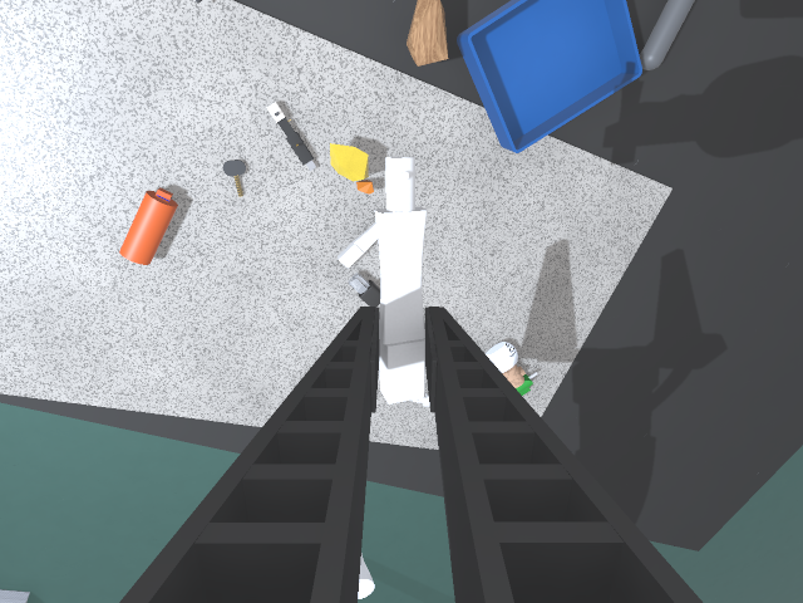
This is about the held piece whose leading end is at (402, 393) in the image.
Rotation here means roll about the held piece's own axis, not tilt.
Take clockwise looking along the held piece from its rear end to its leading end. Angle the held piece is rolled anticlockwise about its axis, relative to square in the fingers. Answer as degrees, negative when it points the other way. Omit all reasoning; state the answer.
+18
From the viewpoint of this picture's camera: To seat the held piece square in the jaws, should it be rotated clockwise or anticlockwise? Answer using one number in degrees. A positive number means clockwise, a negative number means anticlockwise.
+18
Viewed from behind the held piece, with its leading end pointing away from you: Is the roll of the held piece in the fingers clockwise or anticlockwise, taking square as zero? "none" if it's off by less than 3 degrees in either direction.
anticlockwise
